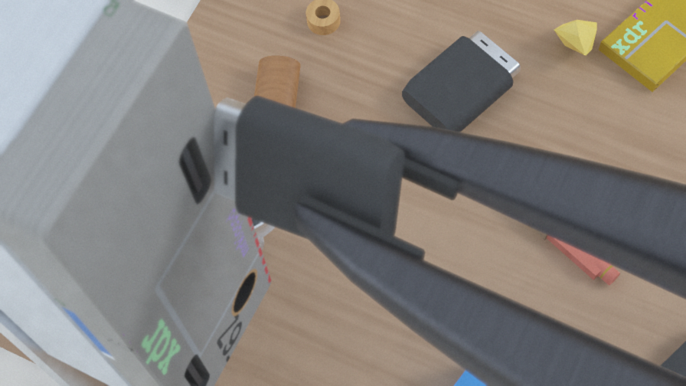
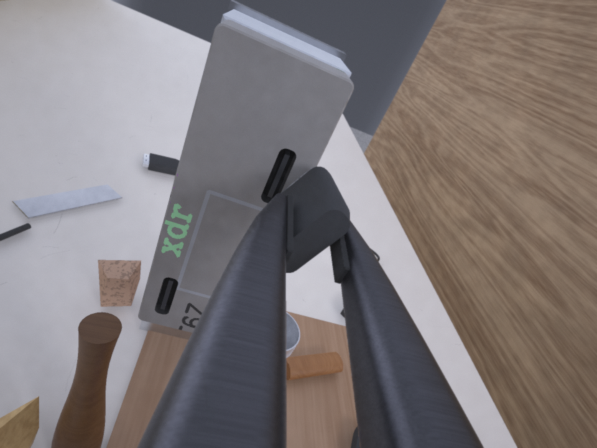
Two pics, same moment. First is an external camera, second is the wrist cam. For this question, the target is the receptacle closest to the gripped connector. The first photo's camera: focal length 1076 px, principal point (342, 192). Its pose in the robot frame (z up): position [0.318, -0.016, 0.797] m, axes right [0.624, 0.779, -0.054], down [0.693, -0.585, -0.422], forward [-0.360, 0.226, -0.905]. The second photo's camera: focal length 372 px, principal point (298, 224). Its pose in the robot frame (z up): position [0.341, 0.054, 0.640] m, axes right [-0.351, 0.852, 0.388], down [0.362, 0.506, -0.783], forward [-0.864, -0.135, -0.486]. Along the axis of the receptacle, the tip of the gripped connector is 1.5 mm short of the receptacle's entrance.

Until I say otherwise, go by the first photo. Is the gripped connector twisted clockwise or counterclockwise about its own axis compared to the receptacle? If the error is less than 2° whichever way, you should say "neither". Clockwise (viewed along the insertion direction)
Clockwise
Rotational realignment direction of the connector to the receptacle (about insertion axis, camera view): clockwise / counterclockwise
counterclockwise
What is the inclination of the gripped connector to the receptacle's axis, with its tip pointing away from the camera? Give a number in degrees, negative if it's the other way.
5
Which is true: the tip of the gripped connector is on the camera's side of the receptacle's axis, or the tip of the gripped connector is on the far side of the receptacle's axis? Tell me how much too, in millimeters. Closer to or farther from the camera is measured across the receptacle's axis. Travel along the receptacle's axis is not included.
4.5 mm to the far side
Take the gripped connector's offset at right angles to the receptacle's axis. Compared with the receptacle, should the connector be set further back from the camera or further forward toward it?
Further forward
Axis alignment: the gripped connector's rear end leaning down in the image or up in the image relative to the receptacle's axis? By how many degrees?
4° up
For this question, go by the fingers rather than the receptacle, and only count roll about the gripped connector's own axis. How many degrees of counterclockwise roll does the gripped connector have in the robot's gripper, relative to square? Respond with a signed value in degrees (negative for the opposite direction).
-28
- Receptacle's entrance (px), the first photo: (195, 171)
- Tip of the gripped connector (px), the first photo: (221, 146)
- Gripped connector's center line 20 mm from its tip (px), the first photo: (296, 173)
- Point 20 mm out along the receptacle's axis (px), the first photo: (271, 205)
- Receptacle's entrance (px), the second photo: (278, 177)
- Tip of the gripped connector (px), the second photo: (296, 189)
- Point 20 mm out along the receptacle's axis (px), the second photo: (277, 201)
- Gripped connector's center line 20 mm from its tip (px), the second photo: (302, 210)
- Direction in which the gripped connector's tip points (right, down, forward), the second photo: [-0.10, -0.46, 0.88]
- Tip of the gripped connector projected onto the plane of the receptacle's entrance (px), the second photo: (296, 187)
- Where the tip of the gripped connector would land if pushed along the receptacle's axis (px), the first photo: (215, 144)
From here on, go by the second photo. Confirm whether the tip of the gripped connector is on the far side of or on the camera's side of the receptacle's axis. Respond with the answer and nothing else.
Far side
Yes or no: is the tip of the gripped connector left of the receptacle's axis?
No
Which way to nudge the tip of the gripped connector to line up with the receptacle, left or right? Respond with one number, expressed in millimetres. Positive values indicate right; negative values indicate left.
-7.5
